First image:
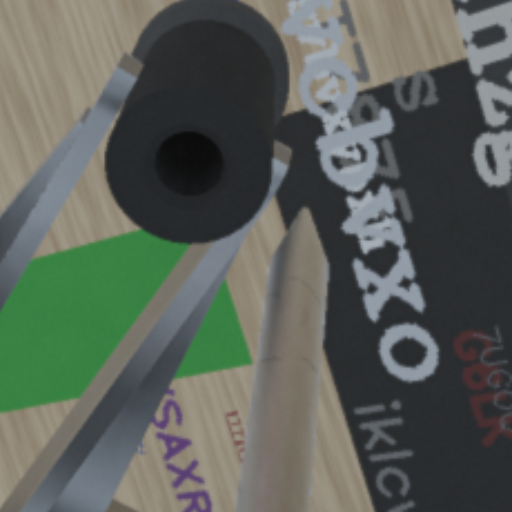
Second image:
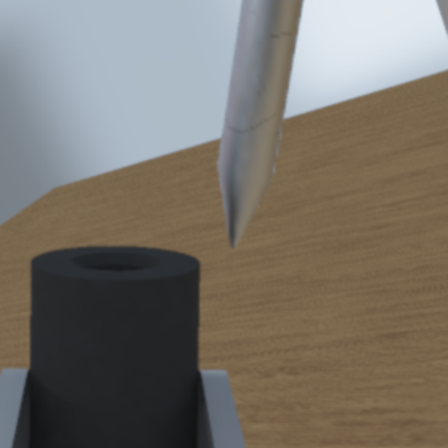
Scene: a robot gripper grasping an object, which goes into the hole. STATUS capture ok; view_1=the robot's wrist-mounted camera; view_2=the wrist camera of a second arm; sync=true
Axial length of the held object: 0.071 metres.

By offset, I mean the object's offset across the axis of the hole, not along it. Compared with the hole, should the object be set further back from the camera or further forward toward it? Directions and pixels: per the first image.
Further forward
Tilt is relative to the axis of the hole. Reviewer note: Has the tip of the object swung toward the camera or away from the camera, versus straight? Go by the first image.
The tip has swung 16.7° toward the camera.
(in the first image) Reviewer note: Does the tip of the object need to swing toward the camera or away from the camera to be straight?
The tip needs to swing 16.7° away from the camera.
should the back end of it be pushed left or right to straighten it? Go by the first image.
right
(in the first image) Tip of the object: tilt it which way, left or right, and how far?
2.5° to the left
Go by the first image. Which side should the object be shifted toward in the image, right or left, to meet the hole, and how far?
Left, 11 mm
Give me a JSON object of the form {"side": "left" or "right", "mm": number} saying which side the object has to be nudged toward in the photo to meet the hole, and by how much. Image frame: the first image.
{"side": "left", "mm": 11}
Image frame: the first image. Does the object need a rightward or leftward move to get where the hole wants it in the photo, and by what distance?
Leftward, 11 mm
